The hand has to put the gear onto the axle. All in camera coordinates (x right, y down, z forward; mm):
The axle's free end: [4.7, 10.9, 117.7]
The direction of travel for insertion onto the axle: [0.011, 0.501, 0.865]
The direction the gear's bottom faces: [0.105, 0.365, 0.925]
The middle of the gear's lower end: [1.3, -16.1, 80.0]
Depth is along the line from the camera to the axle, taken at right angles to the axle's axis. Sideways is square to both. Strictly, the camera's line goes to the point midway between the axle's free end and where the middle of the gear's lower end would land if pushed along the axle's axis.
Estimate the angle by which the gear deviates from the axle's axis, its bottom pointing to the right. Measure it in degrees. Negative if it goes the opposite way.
+5

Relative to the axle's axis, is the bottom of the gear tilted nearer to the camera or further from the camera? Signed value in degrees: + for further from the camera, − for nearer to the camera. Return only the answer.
+9

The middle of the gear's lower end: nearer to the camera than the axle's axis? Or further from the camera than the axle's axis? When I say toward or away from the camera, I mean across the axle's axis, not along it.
further

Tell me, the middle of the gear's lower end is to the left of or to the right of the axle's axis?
left
